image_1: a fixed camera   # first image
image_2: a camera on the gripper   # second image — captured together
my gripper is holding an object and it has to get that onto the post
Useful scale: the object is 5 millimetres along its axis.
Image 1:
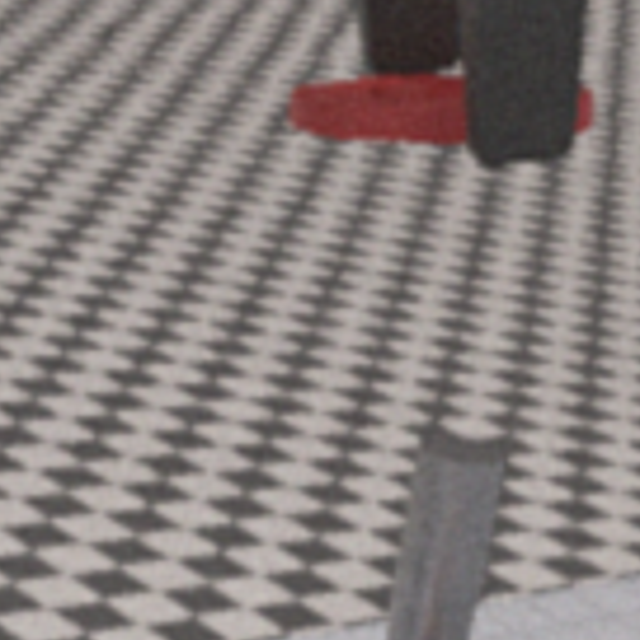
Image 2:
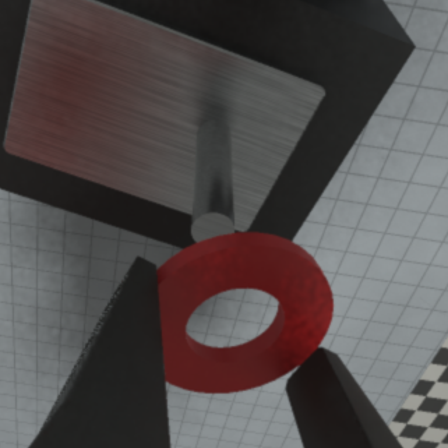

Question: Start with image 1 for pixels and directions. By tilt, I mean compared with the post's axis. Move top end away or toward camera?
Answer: toward
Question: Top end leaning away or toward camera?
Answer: away
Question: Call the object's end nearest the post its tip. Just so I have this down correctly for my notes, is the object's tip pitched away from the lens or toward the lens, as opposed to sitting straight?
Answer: Toward
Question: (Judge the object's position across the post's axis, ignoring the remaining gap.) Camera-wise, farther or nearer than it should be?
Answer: Nearer
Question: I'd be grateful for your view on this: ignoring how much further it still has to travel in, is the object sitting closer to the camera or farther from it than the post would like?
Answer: closer
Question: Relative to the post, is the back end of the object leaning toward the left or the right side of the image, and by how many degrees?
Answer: Toward the left side, 10 degrees
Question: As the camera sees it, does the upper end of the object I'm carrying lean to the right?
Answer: No
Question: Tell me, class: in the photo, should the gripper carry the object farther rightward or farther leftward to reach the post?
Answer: It should carry it farther rightward.
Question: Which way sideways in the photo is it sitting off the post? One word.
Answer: left
